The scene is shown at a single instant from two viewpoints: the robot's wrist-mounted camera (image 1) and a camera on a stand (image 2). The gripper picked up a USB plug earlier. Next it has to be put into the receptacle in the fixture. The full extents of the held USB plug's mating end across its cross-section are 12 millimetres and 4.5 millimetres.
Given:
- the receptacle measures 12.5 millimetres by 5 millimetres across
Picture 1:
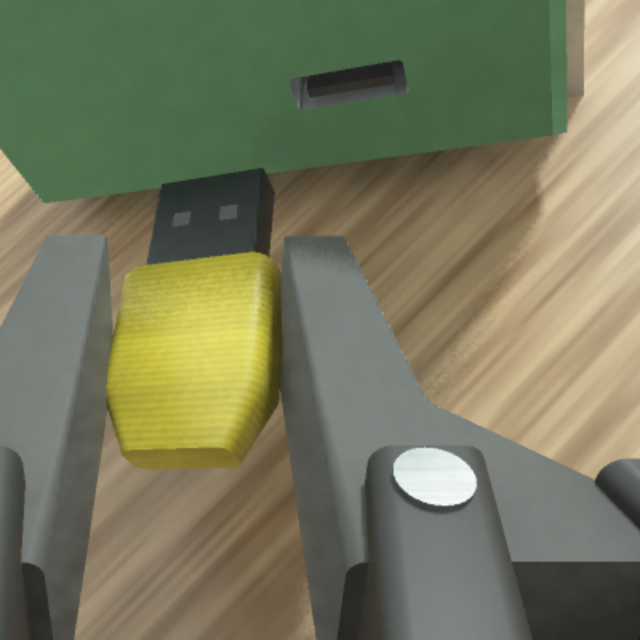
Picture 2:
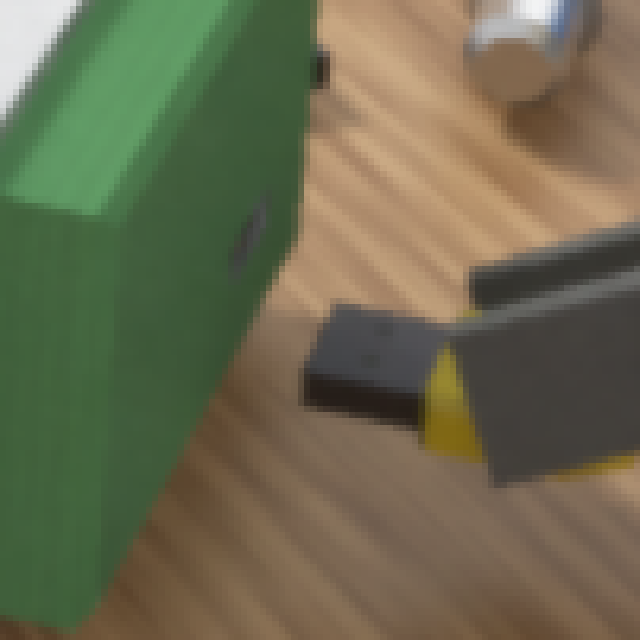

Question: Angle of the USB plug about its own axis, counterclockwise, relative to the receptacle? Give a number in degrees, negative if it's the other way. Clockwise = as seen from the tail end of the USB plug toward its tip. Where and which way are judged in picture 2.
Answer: 1
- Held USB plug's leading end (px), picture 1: [217, 187]
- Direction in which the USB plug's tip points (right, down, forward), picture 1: [0.12, -0.83, 0.55]
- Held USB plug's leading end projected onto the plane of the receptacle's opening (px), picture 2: [205, 327]
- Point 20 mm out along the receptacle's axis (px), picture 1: [341, 232]
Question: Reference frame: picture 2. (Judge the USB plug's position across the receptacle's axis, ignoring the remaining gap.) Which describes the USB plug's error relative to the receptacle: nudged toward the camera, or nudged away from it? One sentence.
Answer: It's nudged toward the camera.
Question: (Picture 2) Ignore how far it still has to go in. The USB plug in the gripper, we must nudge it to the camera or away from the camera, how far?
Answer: Away from the camera, 11 mm.
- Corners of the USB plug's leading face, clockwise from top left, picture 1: [160, 182], [263, 165], [275, 192], [175, 207]
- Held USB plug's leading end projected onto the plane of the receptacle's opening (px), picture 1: [228, 114]
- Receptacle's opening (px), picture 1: [348, 86]
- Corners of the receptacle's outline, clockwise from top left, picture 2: [269, 183], [266, 226], [229, 292], [232, 249]
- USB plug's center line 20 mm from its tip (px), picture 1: [196, 345]
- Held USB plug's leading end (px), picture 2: [316, 352]
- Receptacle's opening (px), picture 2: [249, 237]
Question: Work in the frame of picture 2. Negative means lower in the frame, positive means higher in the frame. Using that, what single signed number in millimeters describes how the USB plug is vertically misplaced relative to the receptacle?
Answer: -9 mm
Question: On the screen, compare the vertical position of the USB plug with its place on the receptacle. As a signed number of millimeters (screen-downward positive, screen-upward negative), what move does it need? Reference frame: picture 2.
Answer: -9 mm
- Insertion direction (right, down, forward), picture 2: [-0.95, -0.20, 0.24]
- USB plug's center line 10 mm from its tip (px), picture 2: [419, 374]
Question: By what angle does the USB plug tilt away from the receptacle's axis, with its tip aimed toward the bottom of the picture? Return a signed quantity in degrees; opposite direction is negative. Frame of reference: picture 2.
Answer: 1
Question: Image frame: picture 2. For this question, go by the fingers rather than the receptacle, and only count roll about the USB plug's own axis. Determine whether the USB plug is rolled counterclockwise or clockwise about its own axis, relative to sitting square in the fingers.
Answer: Counterclockwise
